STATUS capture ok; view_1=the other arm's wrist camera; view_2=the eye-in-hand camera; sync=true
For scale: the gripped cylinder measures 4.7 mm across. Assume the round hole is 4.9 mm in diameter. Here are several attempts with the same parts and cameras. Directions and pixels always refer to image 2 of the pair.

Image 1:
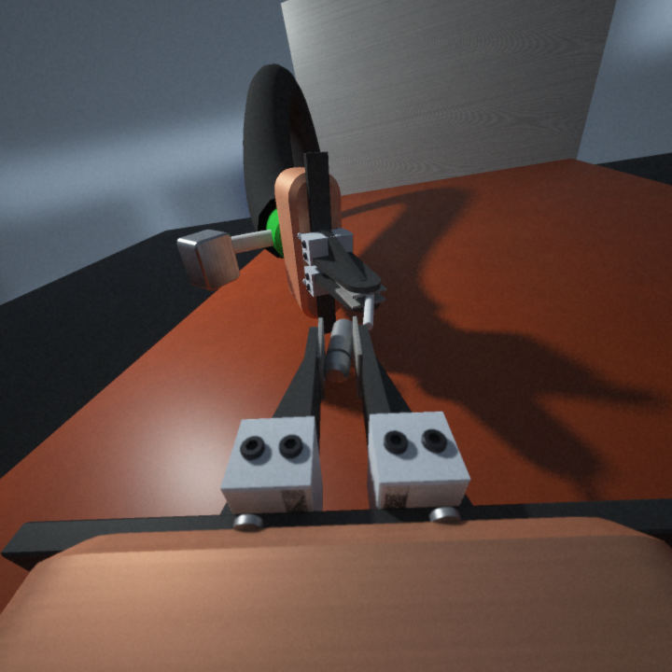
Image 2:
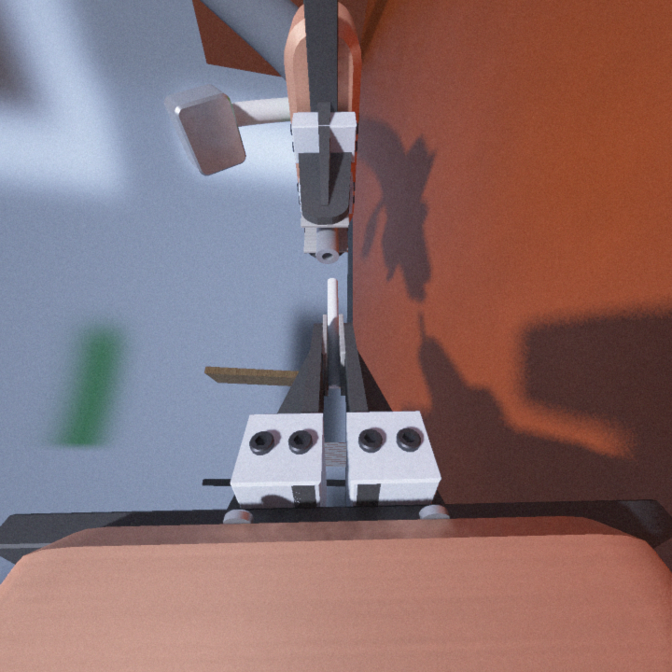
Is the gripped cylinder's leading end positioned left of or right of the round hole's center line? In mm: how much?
2.1 mm right
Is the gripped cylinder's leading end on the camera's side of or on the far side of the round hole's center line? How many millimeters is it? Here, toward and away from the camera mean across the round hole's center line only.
10.3 mm to the far side
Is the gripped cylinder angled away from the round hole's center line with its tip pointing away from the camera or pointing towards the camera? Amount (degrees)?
0 degrees
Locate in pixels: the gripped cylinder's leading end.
[332, 280]
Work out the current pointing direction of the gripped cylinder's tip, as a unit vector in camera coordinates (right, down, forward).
[-0.02, -0.90, 0.43]

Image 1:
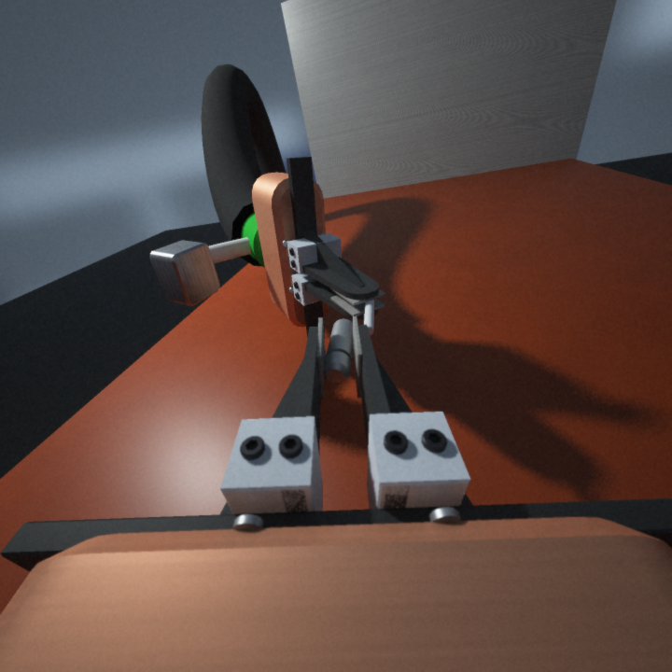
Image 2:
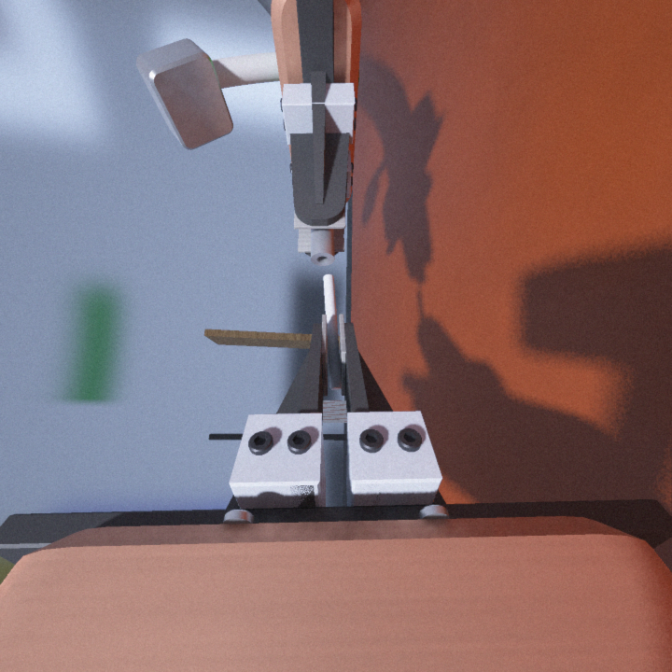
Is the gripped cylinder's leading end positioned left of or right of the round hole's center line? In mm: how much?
2.4 mm right
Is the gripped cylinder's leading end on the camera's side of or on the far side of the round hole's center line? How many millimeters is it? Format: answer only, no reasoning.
10.7 mm to the far side
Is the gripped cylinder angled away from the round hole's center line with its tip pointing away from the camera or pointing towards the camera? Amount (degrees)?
1 degree away
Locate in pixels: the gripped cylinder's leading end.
[328, 276]
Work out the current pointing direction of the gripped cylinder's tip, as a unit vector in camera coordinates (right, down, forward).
[-0.07, -0.95, 0.31]

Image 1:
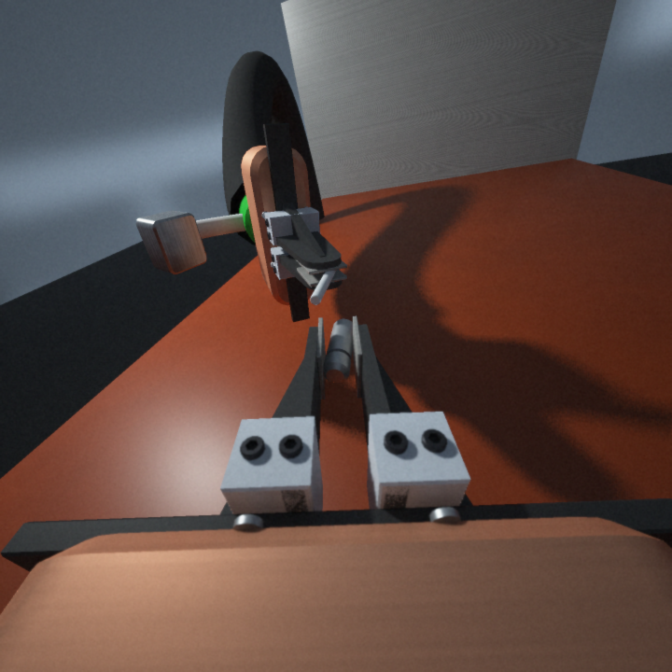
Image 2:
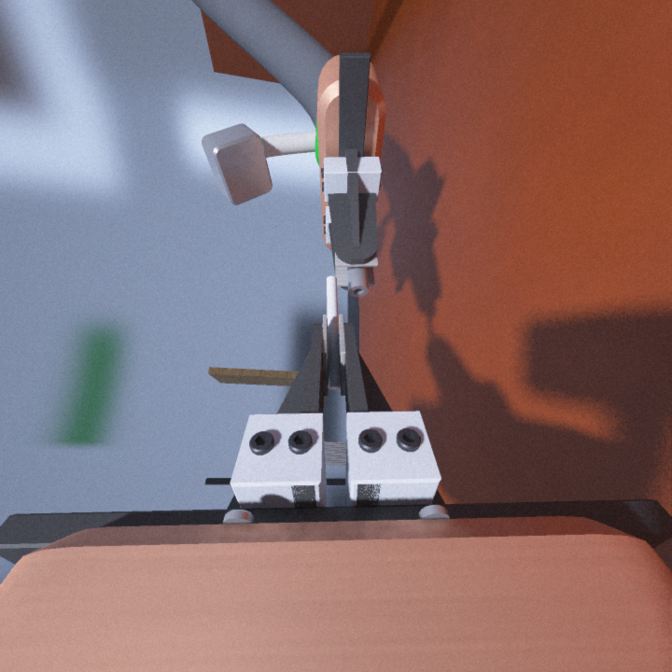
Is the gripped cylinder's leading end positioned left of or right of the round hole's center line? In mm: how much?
12.4 mm left
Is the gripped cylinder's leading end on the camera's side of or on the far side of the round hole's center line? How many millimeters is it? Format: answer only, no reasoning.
13.0 mm to the camera's side
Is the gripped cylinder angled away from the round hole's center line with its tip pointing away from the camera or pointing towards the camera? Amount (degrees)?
3 degrees towards
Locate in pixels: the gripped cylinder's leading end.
[331, 278]
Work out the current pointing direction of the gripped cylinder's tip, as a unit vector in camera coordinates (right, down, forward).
[-0.03, -0.93, 0.37]

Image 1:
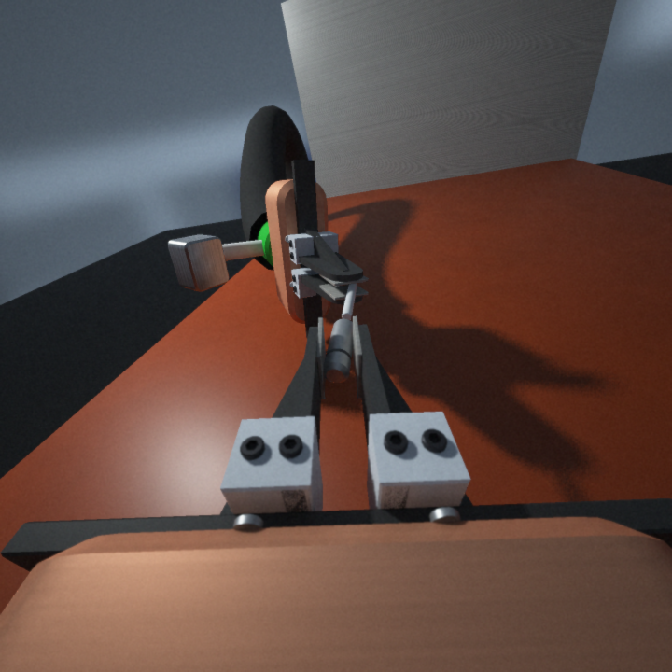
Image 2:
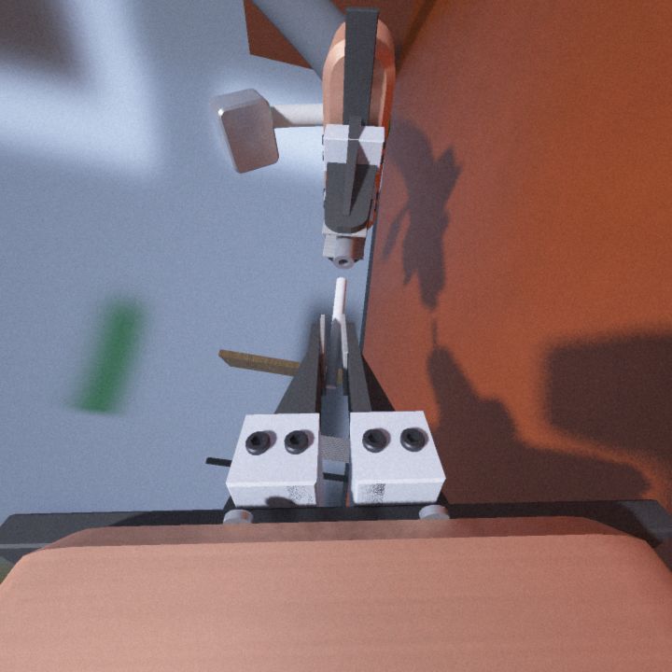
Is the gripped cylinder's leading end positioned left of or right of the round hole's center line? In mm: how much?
0.0 mm
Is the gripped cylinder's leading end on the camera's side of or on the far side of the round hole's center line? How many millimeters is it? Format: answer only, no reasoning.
0.0 mm
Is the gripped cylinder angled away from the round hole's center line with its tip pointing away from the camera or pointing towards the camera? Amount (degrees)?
0 degrees
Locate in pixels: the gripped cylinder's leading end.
[341, 280]
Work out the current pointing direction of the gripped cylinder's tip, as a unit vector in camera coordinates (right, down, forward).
[0.09, -0.91, 0.41]

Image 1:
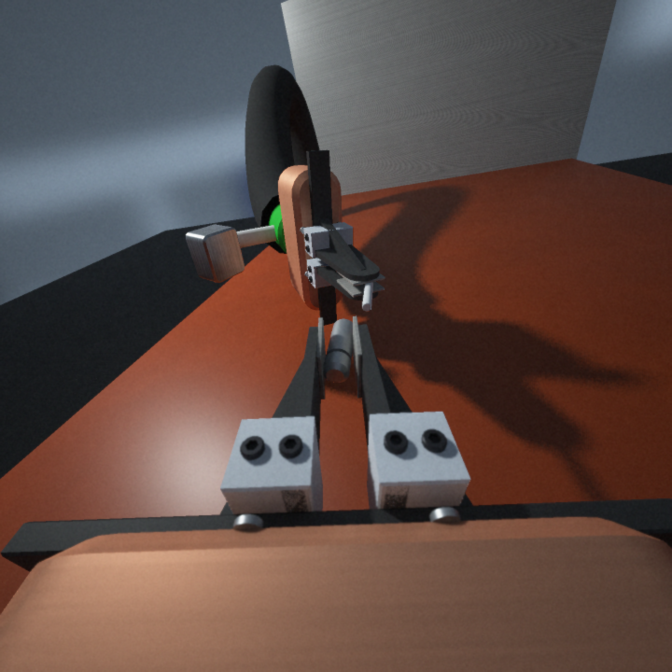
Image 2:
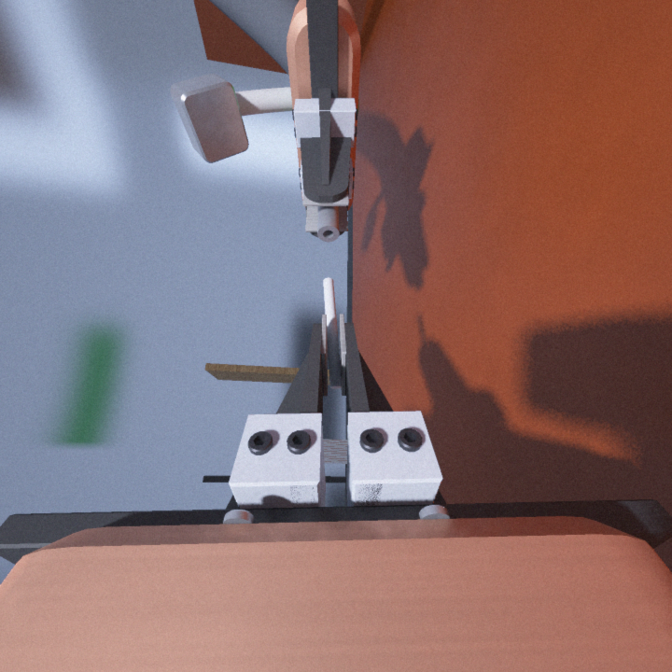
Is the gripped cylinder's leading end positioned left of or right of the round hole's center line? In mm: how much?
0.2 mm left
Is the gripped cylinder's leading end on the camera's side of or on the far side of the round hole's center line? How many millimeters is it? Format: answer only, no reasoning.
9.2 mm to the far side
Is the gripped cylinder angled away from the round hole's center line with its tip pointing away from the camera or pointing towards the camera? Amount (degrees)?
0 degrees
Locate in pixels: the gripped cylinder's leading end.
[328, 280]
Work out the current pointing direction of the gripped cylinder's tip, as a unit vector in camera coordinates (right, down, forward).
[-0.07, -0.91, 0.42]
